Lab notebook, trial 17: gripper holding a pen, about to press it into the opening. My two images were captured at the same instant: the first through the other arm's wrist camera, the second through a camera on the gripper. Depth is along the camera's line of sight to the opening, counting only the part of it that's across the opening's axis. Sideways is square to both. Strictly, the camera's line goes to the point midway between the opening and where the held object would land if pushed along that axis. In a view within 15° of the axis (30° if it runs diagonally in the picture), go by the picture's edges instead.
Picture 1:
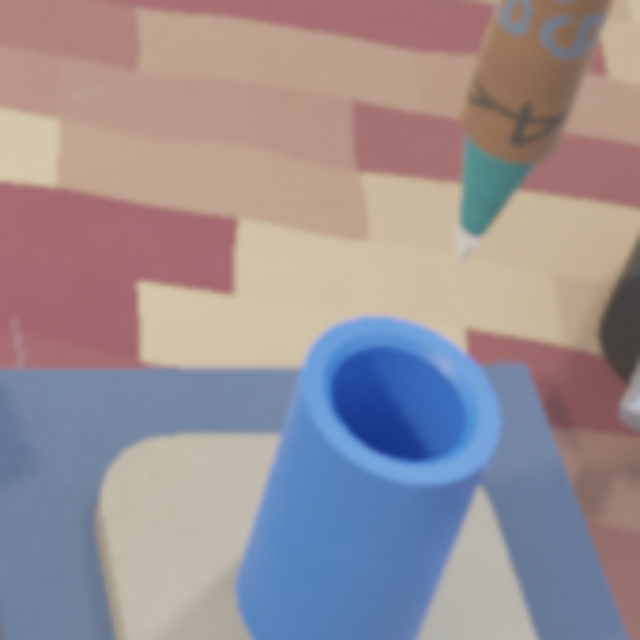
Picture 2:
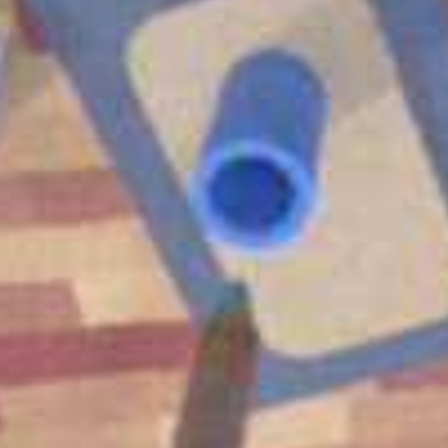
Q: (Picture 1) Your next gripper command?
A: It's lined up and straight, so slide it straight in.
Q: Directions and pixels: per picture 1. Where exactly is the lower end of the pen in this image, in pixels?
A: [461, 257]
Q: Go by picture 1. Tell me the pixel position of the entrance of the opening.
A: [400, 397]
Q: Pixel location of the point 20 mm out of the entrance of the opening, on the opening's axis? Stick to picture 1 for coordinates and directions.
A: [441, 281]
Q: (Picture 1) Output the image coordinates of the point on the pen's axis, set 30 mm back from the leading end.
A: [534, 58]
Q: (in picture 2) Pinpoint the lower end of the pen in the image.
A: [243, 269]
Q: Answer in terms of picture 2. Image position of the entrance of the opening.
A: [252, 196]
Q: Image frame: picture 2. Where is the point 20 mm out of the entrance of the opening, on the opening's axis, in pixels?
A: [240, 254]
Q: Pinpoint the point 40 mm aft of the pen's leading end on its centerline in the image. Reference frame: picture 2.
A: [212, 419]
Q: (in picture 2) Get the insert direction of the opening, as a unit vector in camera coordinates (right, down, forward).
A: [0.01, -0.54, 0.84]
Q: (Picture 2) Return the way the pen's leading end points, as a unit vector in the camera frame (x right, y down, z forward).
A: [0.01, -0.54, 0.84]
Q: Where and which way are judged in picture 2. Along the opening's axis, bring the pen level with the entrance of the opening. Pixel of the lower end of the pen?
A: [258, 197]
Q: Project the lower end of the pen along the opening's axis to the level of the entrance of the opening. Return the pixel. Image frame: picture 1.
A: [409, 400]
